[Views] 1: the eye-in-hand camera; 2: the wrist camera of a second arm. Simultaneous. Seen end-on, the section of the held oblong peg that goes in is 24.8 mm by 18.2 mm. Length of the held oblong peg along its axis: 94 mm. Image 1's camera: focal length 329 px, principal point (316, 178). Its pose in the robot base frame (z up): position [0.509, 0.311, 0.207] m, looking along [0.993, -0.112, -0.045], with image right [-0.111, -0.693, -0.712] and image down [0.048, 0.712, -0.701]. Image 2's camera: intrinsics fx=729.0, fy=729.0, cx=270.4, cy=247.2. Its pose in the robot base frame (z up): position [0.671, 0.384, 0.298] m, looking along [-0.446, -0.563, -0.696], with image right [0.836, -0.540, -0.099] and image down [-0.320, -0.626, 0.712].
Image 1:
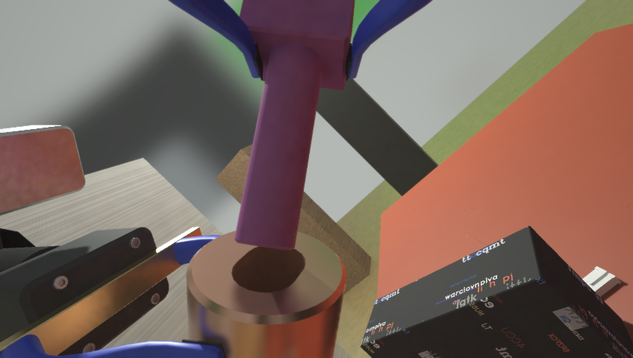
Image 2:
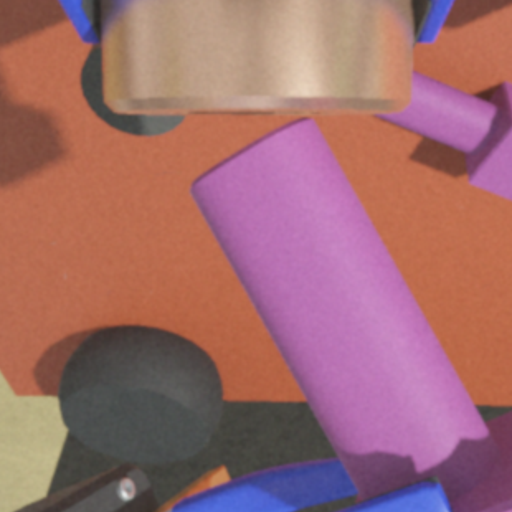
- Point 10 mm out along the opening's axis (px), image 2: (249, 170)
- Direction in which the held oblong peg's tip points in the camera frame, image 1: [-0.15, 0.97, -0.19]
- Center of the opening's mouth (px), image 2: (249, 112)

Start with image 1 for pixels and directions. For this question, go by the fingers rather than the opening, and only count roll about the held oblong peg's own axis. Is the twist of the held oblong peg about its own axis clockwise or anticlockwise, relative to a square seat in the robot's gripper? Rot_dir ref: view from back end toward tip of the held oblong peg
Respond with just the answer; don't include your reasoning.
Clockwise

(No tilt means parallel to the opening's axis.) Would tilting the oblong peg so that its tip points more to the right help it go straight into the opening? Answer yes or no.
yes

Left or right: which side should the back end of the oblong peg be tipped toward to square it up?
Left

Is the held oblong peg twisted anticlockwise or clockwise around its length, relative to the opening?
Anticlockwise
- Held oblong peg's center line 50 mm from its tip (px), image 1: (290, 102)
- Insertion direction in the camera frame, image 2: [0.00, -0.99, -0.16]
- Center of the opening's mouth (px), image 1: (270, 265)
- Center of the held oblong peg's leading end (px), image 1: (265, 246)

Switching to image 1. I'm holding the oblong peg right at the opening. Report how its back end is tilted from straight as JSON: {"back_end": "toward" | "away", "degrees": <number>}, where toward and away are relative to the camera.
{"back_end": "away", "degrees": 30}

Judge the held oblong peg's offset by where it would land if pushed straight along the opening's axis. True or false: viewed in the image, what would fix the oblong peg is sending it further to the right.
True
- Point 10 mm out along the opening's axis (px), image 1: (272, 238)
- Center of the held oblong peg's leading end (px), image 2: (248, 151)
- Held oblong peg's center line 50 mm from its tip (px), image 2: (391, 404)
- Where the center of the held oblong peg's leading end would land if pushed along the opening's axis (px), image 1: (264, 263)
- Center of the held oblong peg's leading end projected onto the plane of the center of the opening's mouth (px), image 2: (248, 112)
